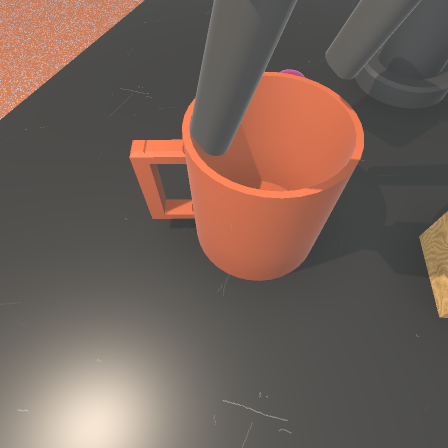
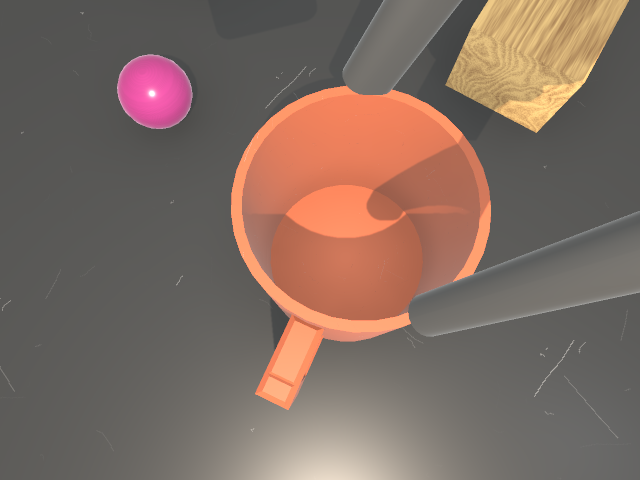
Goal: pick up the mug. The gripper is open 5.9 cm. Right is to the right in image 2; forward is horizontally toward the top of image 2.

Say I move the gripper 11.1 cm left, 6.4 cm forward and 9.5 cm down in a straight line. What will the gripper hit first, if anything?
The mug
